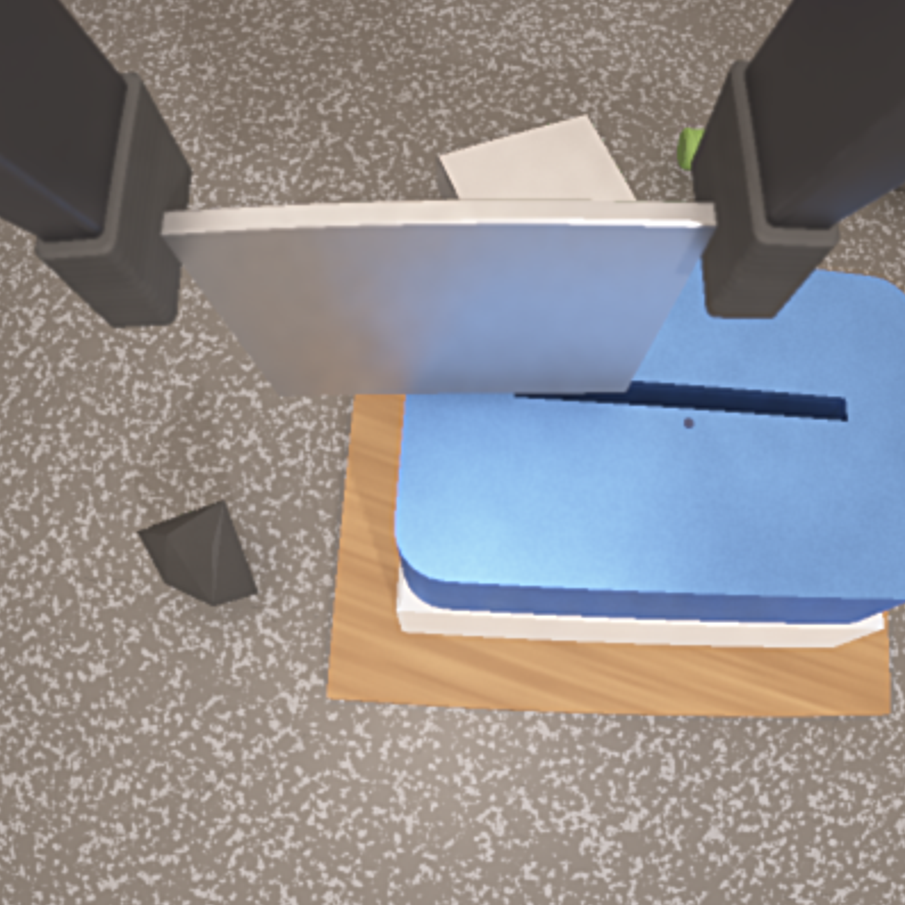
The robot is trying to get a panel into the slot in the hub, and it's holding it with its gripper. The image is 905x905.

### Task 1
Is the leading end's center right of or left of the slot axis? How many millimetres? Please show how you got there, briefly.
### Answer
Leading end at [451, 386], slot at [687, 396]
Gap along the axis ≈ 1.4 mm
Pushed straight in, it lands at [451, 389]
Its miss has a component of 228.1 px left
Scale that way ≈ 5.48 px/mm
Offset = 228.1 / 5.48 = 41.6 mm
So: left, 41.6 mm
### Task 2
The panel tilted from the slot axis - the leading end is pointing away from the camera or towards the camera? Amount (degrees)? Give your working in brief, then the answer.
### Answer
If it were straight, the panel would be seen about 24° from end-on
It's seen about 16° from end-on
Its top leans 24 - 16 = 8° towards the camera, so its leading end points away from the camera
So: away, 8 deg
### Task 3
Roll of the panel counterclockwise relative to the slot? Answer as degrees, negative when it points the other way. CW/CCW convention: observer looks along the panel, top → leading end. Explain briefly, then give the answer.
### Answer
Across its leading end, its midline runs from [279, 389] to [624, 385]
Matched to the slot, that would run from [280, 378] to [624, 395]
So it's rolled about 4° counterclockwise
So: 4
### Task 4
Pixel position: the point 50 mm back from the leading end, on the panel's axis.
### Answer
[441, 277]
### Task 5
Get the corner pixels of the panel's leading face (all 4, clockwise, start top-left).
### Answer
[280, 381], [624, 377], [624, 392], [279, 396]
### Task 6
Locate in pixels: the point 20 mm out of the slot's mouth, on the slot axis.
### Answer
[716, 350]
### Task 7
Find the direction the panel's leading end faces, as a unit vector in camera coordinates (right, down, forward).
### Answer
[0.00, 0.20, 0.98]
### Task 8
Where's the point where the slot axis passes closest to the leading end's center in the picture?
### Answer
[689, 393]
